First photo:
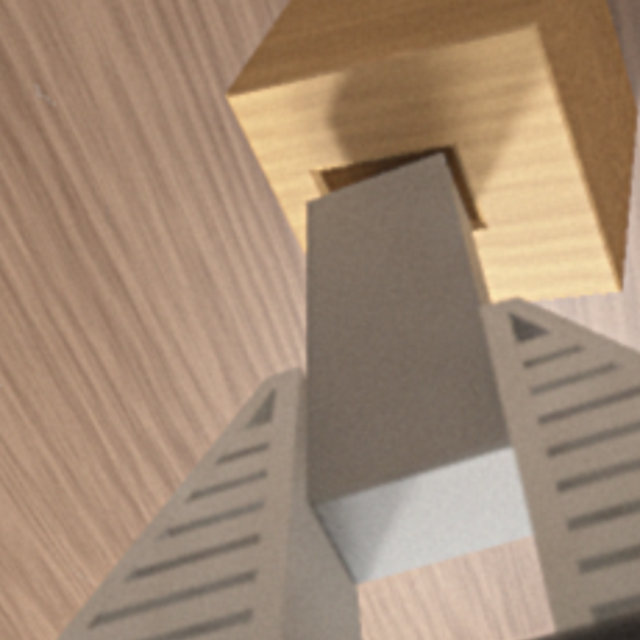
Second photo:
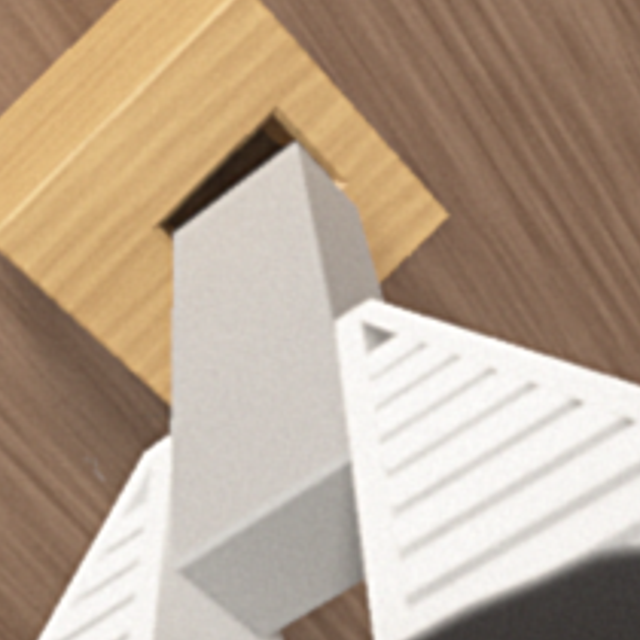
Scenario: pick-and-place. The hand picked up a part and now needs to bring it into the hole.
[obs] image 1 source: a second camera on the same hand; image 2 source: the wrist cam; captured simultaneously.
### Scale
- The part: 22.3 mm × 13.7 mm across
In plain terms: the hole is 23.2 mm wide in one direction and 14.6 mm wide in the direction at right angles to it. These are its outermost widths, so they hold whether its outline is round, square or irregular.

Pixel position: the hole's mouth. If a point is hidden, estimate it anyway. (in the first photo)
(397, 198)
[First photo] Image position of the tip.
(388, 211)
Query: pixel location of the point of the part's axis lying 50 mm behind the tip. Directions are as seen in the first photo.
(419, 434)
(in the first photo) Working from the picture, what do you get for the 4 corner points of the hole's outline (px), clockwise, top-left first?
(316, 173), (450, 149), (480, 224), (349, 243)
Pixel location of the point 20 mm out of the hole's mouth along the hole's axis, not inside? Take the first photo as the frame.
(366, 280)
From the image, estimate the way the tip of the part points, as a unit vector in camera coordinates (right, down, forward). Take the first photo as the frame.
[0.00, -0.47, 0.88]
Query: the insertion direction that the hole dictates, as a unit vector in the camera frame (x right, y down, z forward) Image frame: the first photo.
[0.29, -0.57, 0.77]
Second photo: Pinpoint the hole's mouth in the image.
(250, 205)
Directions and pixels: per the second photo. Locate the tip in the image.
(264, 218)
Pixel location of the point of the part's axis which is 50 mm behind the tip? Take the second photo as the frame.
(295, 460)
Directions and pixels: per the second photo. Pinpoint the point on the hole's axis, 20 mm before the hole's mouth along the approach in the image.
(295, 246)
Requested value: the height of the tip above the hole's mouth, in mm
4.6 mm
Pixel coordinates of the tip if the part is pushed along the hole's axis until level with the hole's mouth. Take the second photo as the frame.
(255, 210)
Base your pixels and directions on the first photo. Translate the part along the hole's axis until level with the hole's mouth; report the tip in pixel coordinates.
(395, 193)
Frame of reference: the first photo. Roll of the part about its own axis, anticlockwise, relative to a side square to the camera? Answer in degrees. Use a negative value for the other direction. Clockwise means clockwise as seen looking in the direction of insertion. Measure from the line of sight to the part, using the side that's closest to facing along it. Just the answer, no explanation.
13
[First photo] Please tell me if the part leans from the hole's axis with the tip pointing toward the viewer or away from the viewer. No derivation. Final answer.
Away
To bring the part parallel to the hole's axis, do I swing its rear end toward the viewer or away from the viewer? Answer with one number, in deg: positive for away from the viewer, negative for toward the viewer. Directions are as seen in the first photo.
13
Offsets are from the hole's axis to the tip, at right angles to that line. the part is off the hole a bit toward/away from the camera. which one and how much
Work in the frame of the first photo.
toward, 0.8 mm
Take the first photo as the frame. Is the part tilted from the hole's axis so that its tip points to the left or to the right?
Left
